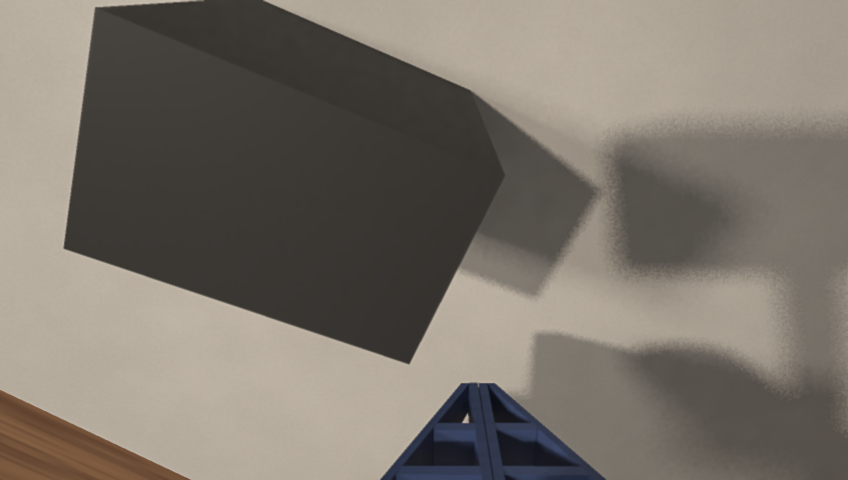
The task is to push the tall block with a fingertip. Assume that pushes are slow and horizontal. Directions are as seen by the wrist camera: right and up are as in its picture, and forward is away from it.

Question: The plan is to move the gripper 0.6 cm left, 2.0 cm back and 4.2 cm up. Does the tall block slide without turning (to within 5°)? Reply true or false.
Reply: false
